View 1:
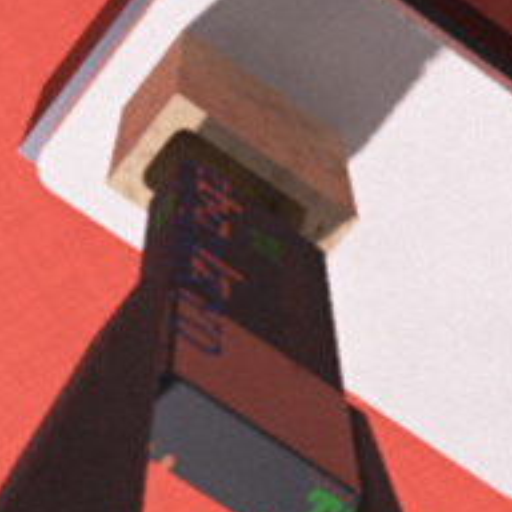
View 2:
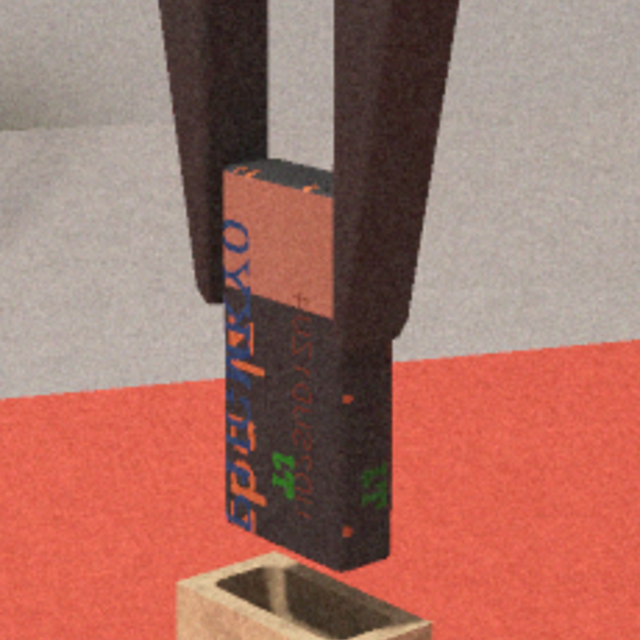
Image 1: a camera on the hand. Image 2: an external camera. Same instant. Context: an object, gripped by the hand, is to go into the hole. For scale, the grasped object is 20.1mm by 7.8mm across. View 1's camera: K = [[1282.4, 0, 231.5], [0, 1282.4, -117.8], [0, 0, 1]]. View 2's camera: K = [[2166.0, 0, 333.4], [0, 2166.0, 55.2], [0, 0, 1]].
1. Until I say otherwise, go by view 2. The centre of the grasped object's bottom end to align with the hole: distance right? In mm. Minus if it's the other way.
-1
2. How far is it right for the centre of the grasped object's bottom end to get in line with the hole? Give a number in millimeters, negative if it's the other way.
-1
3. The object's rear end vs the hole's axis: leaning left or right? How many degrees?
0 degrees
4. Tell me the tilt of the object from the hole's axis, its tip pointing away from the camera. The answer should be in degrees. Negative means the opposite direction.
0
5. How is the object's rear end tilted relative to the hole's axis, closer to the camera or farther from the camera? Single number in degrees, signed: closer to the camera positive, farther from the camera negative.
0
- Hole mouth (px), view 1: (232, 202)
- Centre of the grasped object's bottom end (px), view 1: (237, 229)
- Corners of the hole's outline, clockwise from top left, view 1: (181, 121), (329, 223), (282, 280), (134, 180)
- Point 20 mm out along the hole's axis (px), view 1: (232, 292)
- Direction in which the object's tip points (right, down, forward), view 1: [0.00, -0.22, 0.98]
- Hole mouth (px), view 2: (301, 601)
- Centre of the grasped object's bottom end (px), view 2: (307, 539)
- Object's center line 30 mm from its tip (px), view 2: (306, 267)
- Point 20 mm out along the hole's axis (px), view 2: (301, 423)
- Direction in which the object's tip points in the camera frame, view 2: [0.00, 0.99, 0.15]
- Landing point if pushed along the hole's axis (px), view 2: (306, 601)
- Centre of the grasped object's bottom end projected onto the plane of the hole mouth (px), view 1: (237, 200)
